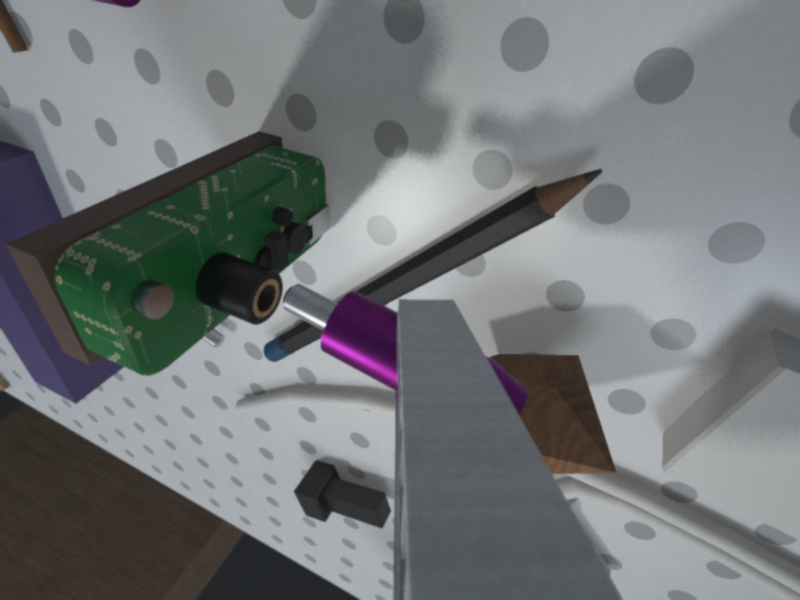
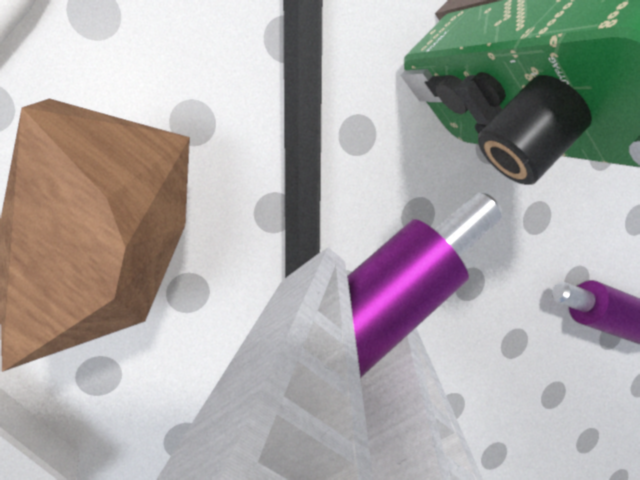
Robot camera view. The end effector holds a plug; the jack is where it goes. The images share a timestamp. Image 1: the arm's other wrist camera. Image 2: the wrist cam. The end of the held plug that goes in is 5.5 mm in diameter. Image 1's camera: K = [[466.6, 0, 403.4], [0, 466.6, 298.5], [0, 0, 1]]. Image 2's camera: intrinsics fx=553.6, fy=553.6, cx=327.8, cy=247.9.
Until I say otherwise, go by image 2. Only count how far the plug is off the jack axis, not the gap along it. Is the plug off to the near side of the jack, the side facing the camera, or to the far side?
far
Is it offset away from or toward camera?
Away
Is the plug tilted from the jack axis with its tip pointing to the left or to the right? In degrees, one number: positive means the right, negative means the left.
5
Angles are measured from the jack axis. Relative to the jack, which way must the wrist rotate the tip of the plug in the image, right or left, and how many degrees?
Left, 5 degrees
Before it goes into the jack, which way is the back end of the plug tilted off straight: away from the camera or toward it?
The back end is tilted 5° toward the camera.
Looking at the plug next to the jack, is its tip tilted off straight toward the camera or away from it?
Its tip is tilted off away from the camera.
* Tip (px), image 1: (289, 295)
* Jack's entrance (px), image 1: (266, 298)
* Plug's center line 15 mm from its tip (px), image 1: (359, 331)
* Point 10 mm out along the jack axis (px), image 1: (310, 315)
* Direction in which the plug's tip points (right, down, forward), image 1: [-0.88, -0.43, 0.23]
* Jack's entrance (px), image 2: (505, 160)
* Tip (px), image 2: (491, 203)
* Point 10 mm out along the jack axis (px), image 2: (459, 208)
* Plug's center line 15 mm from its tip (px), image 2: (418, 268)
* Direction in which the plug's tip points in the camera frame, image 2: [0.75, -0.64, 0.14]
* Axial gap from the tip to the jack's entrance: 5.8 mm
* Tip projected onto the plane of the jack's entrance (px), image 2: (517, 176)
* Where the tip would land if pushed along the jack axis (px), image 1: (263, 285)
